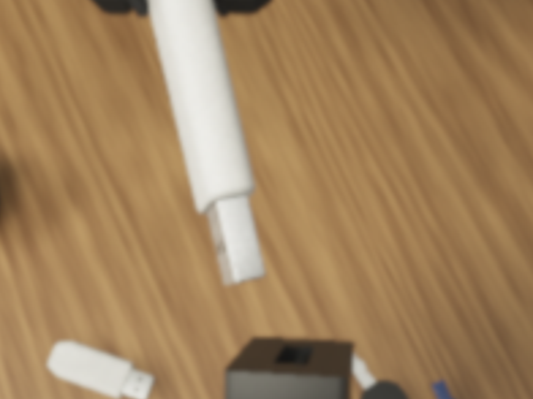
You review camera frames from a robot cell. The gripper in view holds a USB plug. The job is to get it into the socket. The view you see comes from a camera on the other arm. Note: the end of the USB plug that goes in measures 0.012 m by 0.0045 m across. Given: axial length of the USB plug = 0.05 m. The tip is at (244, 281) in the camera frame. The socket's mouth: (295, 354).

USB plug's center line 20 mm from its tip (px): (213, 149)
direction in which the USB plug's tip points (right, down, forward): [0.22, 0.97, 0.10]
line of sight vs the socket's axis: 77°
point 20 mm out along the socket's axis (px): (298, 222)
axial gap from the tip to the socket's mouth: 10.9 mm
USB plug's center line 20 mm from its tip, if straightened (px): (246, 144)
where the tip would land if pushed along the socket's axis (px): (243, 351)
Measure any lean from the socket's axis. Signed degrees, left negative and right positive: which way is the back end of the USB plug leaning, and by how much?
-14°
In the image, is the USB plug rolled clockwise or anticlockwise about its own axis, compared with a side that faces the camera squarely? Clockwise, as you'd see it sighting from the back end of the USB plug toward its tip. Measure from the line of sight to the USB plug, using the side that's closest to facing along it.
anticlockwise
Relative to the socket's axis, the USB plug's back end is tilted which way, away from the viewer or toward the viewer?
away
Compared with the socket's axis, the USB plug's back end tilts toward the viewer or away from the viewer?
away
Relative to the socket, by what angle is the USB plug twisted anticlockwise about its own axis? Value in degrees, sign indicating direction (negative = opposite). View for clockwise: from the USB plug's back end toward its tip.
21
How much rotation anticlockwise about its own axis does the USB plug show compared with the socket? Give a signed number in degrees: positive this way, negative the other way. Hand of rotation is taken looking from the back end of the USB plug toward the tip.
21
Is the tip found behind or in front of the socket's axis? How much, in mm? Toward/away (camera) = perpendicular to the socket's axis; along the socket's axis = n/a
1.3 mm behind
